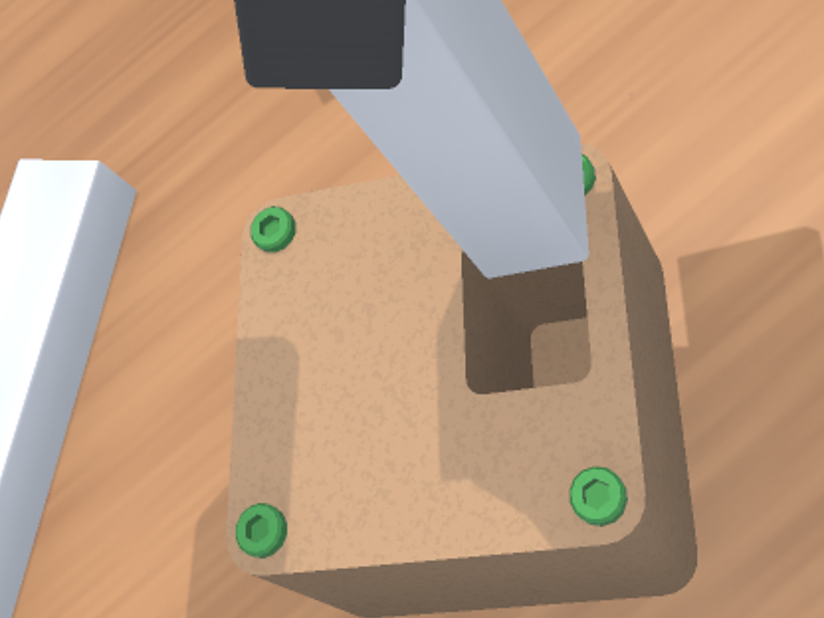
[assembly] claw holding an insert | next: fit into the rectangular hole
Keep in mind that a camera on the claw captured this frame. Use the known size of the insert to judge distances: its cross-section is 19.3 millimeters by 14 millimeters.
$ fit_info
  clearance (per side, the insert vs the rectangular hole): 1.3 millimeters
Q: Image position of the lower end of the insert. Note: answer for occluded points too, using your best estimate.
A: [532, 203]
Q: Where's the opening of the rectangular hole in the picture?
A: [523, 307]
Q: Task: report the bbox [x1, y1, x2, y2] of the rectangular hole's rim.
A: [460, 221, 593, 396]
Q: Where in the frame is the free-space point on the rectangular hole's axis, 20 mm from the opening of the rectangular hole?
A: [477, 249]
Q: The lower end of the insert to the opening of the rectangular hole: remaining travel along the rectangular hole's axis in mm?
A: 8 mm
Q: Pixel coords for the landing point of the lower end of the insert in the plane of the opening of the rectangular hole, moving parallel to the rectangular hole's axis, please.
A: [549, 228]
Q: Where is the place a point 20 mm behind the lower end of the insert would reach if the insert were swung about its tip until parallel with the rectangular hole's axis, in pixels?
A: [485, 132]
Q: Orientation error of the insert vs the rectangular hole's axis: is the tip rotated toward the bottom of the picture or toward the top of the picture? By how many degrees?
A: 4° down
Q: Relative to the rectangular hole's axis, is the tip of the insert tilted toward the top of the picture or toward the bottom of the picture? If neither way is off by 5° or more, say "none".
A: none
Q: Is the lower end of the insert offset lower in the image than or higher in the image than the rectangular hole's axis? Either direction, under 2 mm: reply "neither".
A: higher
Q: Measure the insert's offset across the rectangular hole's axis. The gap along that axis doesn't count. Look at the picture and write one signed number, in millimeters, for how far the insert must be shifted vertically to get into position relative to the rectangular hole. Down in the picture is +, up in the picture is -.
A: +11 mm
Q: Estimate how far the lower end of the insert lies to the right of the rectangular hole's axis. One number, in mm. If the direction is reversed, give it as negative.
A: +4
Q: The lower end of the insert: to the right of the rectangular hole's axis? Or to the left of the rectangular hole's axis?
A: right
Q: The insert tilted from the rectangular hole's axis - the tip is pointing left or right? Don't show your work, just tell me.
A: right
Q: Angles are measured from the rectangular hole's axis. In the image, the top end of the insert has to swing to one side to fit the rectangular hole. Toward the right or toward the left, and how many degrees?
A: Toward the right, 3°
